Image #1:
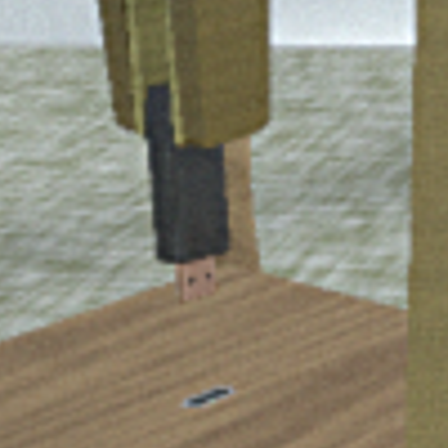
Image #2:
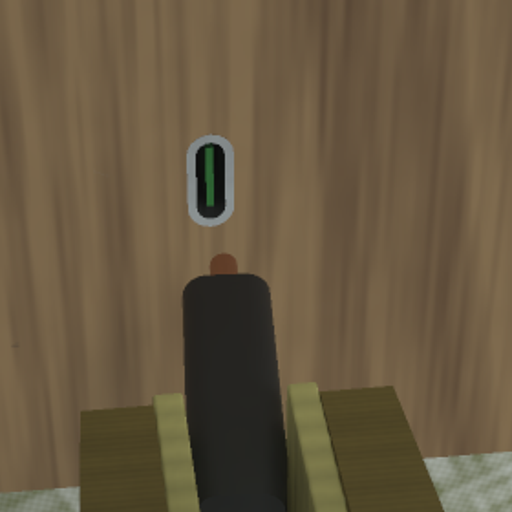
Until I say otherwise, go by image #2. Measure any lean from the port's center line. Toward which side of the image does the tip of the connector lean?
Right
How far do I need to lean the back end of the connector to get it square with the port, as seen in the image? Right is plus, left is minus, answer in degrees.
4°
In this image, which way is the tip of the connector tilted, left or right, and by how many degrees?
Right, 4 degrees
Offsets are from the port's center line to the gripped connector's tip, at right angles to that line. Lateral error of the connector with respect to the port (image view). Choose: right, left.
Left
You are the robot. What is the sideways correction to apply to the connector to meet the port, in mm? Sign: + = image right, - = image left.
+0.7 mm
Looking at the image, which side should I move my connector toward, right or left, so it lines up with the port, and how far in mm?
Right, 0.7 mm
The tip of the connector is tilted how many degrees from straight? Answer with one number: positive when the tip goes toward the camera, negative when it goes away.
-4°
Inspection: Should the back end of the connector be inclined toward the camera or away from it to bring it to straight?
The back end should be inclined 4° away from the camera.
